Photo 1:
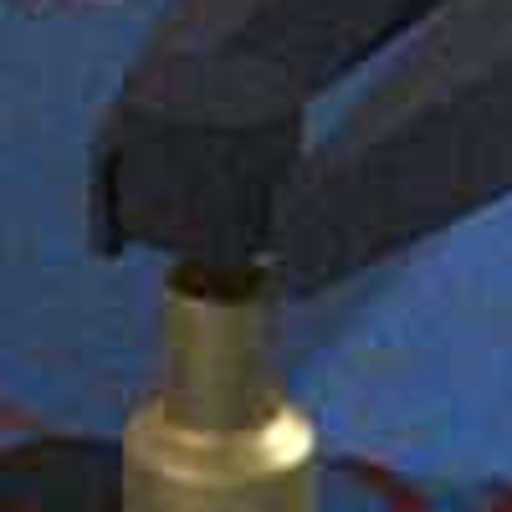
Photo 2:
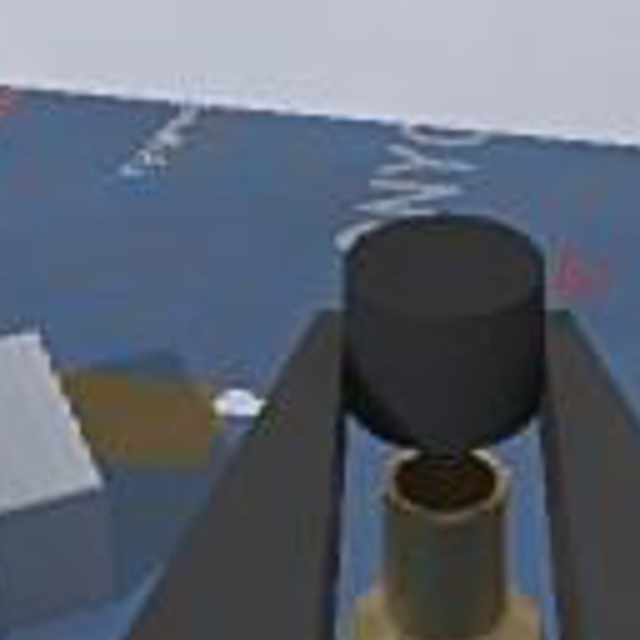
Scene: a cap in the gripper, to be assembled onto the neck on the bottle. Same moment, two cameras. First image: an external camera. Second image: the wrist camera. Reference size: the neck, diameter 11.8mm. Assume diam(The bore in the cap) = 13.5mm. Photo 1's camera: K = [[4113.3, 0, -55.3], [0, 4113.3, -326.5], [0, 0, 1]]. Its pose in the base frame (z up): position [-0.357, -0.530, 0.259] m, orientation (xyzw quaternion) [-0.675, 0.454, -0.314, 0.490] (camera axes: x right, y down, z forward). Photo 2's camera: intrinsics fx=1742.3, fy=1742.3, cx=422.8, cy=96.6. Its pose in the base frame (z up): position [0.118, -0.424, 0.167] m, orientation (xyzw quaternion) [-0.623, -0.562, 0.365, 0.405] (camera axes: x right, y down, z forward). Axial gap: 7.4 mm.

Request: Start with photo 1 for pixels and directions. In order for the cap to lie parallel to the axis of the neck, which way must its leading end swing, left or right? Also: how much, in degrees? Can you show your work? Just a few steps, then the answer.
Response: Leading end at (210, 220)
10 mm back along its center line: (211, 126)
If it were straight, that would be at (209, 127)
The difference has a component of 1.8 px right
At about 10.35 px/mm, that's 1.8 / 10.35 = 0.2 mm
Its rear end leans asin(0.2 / 10) = 1° that way, so its leading end points left
Answer: Right, 1°
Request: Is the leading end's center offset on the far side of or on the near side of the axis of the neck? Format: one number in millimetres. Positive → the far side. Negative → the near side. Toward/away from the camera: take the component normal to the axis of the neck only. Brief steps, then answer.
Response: Photo 1: leading end at (210, 220), neck at (219, 277)
Photo 2: leading end at (444, 396), neck at (445, 479)
Let g be the gap along the axis, d the offset away from photo 1's camera, and s the offset to the right in photo 1
s ≈ -0.9 mm
In photo 1 it looks 5.5 mm out along the axis: 0.89 g + 0.46 d = 5.5
In photo 2 it looks 7.4 mm out along the axis: 0.81 g - 0.53 d - 0.26 s = 7.4
Solving: g = 7.4 mm, d = -2.3 mm
Answer: -2.3
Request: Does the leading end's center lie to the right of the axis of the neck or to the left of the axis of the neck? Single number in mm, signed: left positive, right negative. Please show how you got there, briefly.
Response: Leading end at (210, 220), neck at (219, 277)
Gap along the axis ≈ 7.4 mm
Pushed straight on, it lands at (210, 288)
Its miss has a component of 9.5 px left
Scale that way ≈ 10.19 px/mm
Offset = 9.5 / 10.19 = 0.9 mm
Answer: 0.9
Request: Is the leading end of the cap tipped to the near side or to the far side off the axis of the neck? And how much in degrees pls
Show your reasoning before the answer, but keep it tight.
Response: Leading end at (210, 220)
10 mm back along its center line: (211, 126)
If it were straight, that would be at (209, 127)
The difference has a component of 0.7 px to the far side
At about 4.42 px/mm, that's 0.7 / 4.42 = 0.2 mm
Its rear end leans asin(0.2 / 10) = 1° that way, so its leading end points to the near side
Answer: Near side, 1°
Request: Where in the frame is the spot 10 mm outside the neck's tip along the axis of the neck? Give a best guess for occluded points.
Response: (219, 185)
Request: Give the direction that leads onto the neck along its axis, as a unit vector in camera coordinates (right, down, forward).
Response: [0.02, 0.95, 0.32]
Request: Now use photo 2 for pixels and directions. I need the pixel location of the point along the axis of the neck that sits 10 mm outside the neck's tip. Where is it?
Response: (446, 387)
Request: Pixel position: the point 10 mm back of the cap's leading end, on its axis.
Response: (443, 303)
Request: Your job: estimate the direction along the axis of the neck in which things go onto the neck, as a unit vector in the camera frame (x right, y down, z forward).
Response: [0.00, 0.91, 0.41]
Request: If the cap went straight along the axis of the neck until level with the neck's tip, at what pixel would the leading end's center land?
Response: (443, 463)
